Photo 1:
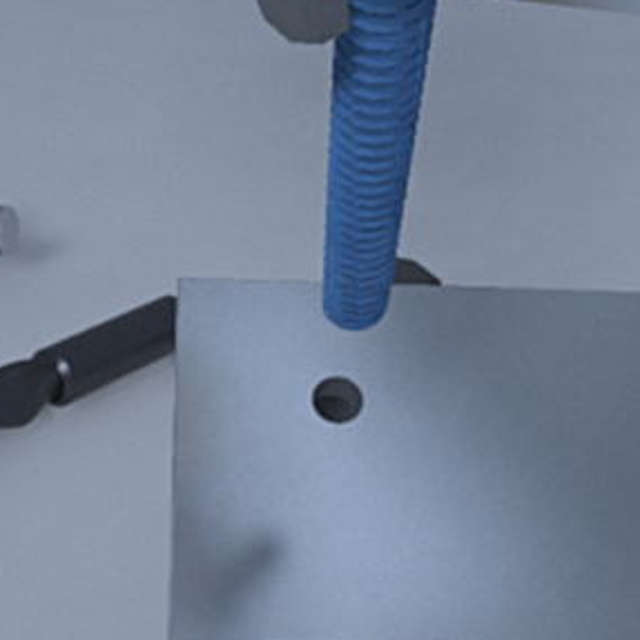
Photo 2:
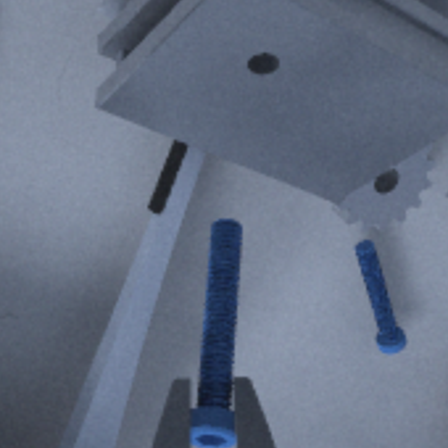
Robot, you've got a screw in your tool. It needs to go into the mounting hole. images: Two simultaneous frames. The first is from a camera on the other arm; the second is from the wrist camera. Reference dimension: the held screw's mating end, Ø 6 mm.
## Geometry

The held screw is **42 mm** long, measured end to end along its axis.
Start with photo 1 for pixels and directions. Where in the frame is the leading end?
[355, 303]
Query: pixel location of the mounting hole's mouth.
[337, 399]
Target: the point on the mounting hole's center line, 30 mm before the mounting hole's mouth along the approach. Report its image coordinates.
[390, 255]
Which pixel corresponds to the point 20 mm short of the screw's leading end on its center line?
[371, 142]
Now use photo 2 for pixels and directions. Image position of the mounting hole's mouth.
[263, 64]
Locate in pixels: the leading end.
[227, 226]
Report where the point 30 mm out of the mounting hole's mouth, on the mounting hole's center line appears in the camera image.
[271, 193]
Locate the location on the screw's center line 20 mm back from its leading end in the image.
[220, 321]
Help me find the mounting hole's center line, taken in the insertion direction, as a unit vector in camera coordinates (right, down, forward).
[-0.02, -0.90, 0.43]
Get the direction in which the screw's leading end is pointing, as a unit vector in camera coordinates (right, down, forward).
[0.07, -0.86, 0.51]
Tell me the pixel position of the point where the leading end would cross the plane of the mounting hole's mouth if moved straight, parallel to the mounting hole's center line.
[221, 77]
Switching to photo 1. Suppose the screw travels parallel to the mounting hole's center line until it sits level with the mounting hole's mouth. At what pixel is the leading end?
[303, 459]
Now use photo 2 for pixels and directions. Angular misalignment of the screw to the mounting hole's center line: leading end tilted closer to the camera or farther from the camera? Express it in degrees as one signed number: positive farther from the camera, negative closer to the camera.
5
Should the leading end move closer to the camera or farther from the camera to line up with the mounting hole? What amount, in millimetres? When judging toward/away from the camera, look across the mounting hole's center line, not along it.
3 mm closer
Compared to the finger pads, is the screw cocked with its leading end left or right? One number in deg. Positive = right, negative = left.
5
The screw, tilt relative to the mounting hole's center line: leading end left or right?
Right
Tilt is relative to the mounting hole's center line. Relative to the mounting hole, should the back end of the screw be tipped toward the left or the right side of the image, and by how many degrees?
Toward the right side, 5 degrees
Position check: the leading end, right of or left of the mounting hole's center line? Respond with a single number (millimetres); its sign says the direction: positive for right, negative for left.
-8
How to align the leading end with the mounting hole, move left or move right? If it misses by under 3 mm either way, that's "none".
Right
